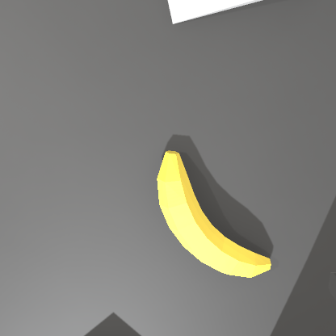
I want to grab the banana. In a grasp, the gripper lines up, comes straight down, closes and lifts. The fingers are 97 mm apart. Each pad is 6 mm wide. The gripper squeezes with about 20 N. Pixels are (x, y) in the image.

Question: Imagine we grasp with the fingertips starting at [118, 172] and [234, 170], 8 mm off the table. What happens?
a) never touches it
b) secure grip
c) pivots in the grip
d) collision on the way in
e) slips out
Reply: b
